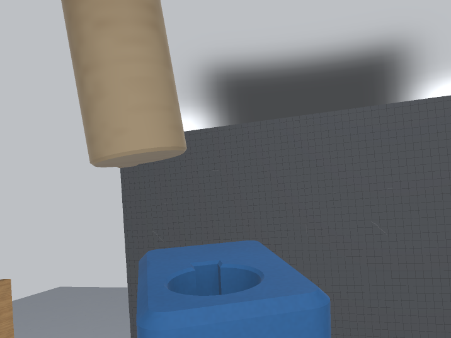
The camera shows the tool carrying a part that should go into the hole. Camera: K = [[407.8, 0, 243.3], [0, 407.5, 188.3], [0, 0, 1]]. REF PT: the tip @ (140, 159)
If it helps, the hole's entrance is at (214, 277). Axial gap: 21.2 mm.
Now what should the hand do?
Swing the part's rear end 7° right and 7° towards the camera, pivoting on its tip. Twist it 15° clockwise, as seen from its rear end. Shift the part 11 mm right and 1 mm away from the camera. Then guide it straight in.
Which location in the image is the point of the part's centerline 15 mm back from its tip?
(124, 68)
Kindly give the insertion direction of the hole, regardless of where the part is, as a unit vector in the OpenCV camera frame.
[0.04, 0.99, 0.10]
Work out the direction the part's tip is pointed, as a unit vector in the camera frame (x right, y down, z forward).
[0.18, 0.98, 0.00]
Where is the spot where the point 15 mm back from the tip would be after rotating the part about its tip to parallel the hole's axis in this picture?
(133, 64)
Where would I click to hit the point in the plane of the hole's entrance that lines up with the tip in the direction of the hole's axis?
(148, 285)
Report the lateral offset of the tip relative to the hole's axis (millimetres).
11
